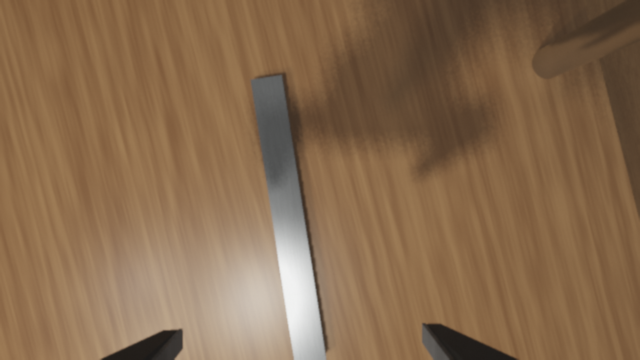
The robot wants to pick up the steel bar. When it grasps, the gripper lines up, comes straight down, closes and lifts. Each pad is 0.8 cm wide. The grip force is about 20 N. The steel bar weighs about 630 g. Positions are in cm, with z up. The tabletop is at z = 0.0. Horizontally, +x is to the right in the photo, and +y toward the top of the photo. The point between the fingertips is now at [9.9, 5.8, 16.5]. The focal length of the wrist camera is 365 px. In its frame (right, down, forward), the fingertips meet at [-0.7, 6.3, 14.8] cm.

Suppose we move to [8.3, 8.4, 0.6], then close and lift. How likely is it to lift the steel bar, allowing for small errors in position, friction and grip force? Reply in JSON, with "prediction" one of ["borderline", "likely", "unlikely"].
{"prediction": "likely"}

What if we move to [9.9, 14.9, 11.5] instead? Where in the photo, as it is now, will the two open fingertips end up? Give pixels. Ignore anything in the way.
[215, 130] and [394, 127]

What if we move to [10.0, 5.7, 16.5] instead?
[185, 341] and [424, 335]
